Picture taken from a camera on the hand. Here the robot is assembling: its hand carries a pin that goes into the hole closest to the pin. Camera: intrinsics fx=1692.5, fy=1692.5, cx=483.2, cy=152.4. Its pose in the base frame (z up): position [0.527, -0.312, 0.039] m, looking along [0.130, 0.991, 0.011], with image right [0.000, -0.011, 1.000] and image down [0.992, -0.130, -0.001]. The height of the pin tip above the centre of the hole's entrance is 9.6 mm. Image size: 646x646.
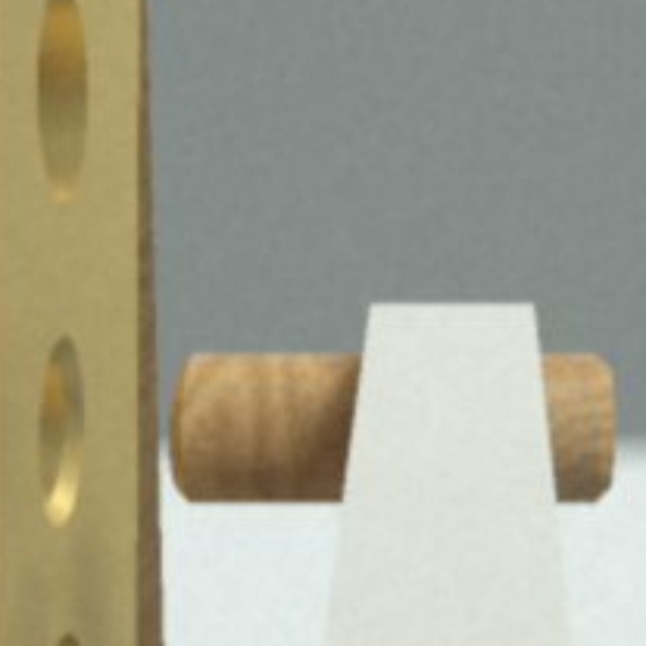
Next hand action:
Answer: It's lined up and straight, so guide it straight in.

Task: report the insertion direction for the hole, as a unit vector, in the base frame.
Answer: [0.00, 0.00, -1.00]

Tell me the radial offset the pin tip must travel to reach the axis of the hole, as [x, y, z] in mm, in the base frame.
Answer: [0.0, -0.1, 0.0]

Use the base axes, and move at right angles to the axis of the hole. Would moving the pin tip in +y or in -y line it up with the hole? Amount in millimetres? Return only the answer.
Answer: -y, 0.1 mm
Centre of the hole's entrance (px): [62, 429]
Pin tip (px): [179, 428]
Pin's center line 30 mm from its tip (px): [542, 428]
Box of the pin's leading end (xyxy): [168, 368, 188, 489]
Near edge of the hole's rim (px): [43, 430]
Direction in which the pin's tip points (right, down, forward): [-1.00, 0.00, -0.01]
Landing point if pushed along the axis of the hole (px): [62, 429]
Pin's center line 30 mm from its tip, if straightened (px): [542, 427]
